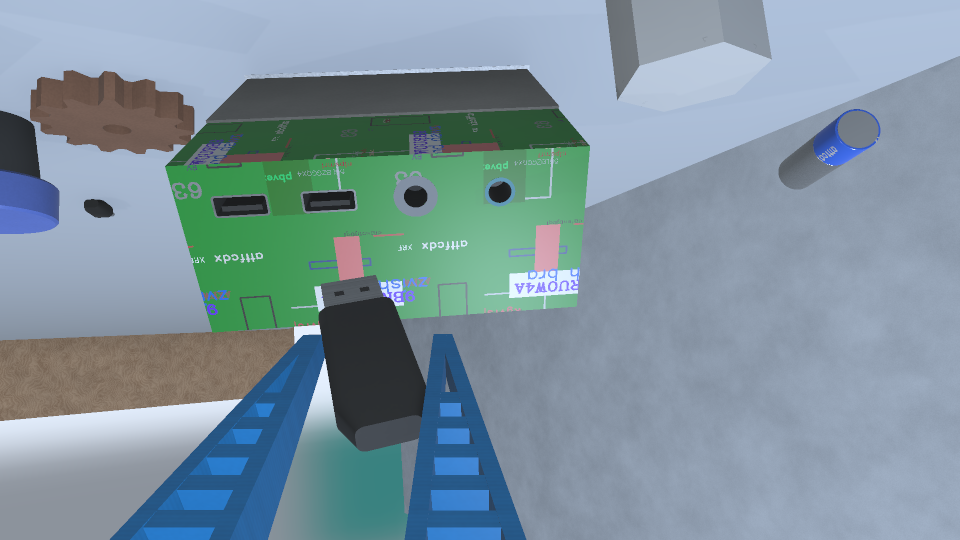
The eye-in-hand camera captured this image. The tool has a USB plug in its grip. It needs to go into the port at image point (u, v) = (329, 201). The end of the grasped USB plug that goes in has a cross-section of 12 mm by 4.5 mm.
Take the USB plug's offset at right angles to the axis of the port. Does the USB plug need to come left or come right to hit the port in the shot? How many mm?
Left, 8 mm
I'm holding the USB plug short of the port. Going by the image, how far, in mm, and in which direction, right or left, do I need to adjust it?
8 mm, left
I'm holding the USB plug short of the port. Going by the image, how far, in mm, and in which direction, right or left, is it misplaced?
8 mm, right
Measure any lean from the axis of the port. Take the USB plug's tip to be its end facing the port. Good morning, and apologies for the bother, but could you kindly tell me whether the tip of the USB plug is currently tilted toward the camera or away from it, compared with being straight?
Away
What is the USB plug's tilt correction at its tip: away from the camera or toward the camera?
The tip needs 4.6° toward the camera.
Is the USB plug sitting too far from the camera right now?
Yes
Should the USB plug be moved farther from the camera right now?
No
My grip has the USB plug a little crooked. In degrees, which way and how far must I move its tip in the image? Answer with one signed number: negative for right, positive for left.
-10.9°
